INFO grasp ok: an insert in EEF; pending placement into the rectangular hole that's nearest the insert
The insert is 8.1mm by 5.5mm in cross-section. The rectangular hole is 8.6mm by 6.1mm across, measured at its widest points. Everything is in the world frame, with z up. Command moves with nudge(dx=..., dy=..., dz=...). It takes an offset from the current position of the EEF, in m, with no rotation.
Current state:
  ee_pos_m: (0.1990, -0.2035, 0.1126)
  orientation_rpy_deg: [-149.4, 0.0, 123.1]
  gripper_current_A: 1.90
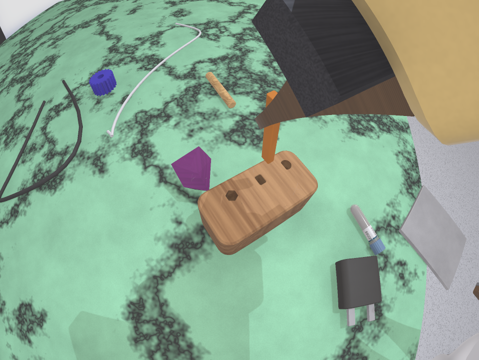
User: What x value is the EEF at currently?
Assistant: 0.1990 m
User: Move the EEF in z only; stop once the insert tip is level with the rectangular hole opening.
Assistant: nudge(dx=0.0000, dy=0.0000, dz=-0.0308)
